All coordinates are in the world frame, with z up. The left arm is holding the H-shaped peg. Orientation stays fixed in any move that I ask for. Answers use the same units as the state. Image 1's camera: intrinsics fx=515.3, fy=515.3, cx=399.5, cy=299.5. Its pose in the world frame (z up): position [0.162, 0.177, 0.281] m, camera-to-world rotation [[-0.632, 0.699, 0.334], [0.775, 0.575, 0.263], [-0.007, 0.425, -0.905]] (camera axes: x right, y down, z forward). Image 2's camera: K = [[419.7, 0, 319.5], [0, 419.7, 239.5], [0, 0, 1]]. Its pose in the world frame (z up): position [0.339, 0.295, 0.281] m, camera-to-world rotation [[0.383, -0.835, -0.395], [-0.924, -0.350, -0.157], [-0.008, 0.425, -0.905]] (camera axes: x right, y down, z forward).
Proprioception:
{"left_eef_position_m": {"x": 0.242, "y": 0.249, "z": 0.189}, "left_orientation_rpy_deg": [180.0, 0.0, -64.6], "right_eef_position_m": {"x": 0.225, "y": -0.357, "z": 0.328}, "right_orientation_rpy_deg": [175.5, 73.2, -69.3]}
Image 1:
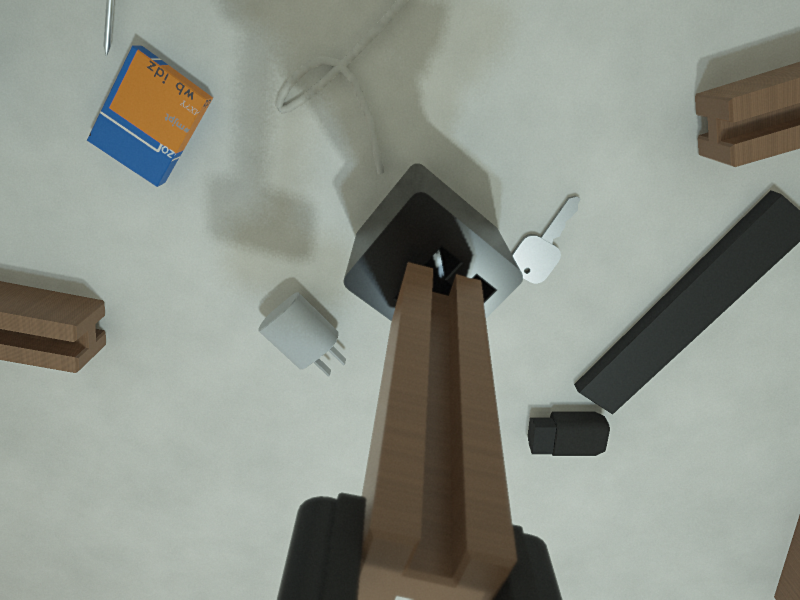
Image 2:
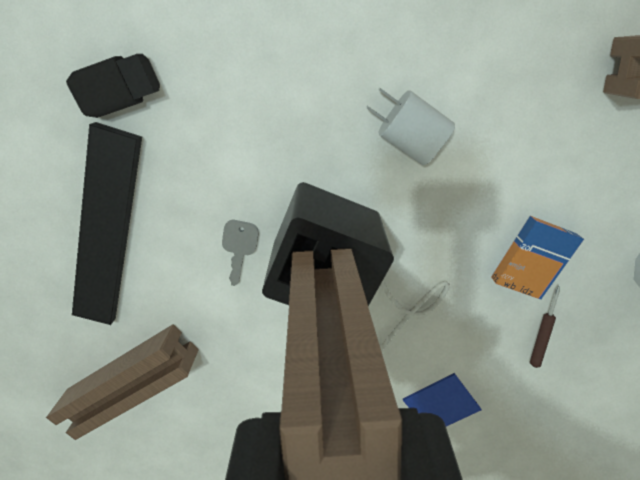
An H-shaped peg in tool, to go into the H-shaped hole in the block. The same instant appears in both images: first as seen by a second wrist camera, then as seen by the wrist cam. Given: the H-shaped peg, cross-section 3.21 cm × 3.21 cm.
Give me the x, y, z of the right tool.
{"x": 0.225, "y": -0.357, "z": 0.328}

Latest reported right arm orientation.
[175.5, 73.2, -69.3]

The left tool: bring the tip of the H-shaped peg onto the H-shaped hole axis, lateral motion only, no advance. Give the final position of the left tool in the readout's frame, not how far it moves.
{"x": 0.240, "y": 0.254, "z": 0.189}
